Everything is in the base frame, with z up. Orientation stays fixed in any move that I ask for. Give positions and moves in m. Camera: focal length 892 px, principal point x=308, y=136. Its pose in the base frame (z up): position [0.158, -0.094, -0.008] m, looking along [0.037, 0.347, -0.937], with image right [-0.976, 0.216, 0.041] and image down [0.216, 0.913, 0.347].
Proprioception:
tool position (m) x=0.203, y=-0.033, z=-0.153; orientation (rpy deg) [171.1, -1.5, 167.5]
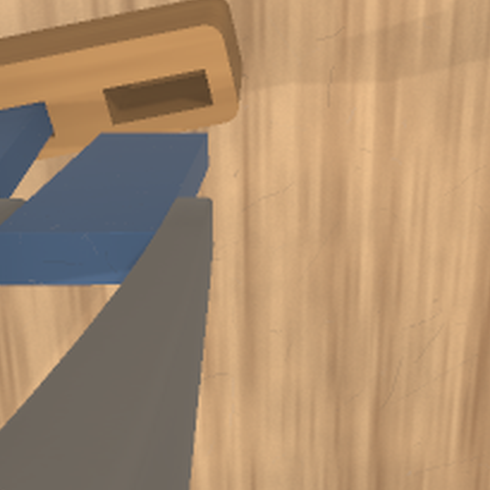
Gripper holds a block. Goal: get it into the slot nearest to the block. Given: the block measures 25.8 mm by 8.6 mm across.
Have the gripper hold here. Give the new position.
x=0.203, y=-0.033, z=-0.153
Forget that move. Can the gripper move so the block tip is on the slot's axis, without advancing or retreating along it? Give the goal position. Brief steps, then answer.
Now at x=0.203, y=-0.033, z=-0.153
Move by x=0.000, y=-0.007, z=0.000
x: 0.203 + 0.000 = 0.203
y: -0.033 - 0.007 = -0.040
z: -0.153 + 0.000 = -0.153
Answer: x=0.203, y=-0.040, z=-0.153
